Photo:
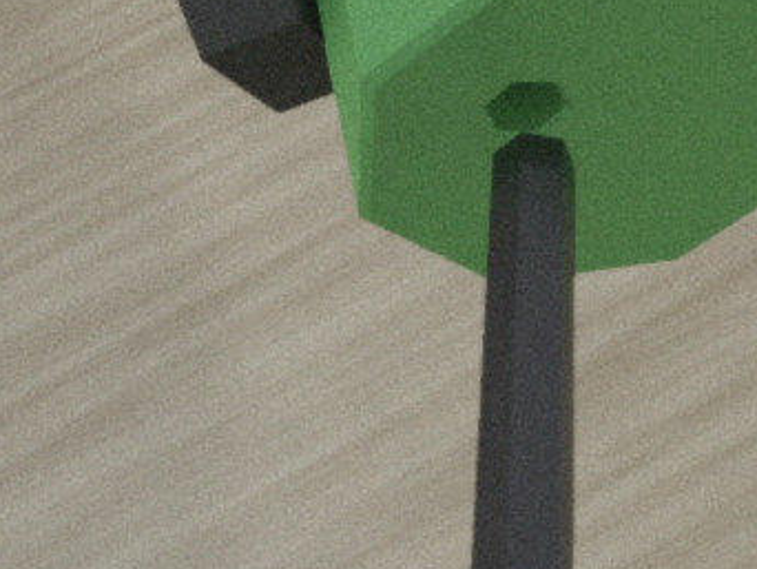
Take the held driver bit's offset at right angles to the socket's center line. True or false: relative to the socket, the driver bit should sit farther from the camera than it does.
True
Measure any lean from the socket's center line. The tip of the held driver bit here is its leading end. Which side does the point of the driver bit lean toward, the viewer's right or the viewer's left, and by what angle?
The viewer's right, 12.3°
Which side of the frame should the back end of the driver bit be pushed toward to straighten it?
Right
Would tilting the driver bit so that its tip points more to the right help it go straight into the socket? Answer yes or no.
no
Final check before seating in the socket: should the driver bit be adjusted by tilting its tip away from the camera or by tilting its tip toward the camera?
It should be adjusted by tilting its tip 9.2° toward the camera.
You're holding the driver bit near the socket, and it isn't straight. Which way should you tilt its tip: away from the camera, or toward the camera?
toward
